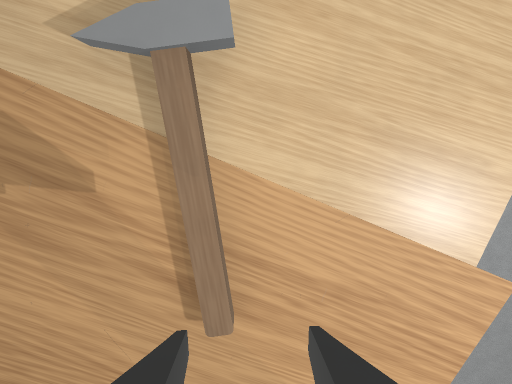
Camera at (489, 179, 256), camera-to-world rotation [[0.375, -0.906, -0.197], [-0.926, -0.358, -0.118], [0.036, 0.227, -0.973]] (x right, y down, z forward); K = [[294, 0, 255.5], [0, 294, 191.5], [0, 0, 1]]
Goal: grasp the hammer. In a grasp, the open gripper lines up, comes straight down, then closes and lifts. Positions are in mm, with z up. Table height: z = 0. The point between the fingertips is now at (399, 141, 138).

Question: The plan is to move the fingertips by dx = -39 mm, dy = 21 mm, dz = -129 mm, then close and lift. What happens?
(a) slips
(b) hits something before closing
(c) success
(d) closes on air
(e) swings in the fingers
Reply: e

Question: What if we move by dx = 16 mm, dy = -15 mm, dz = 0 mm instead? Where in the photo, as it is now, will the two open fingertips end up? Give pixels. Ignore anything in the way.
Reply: (229, 323) and (350, 319)

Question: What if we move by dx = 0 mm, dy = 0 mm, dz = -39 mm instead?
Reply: (200, 294) and (294, 291)
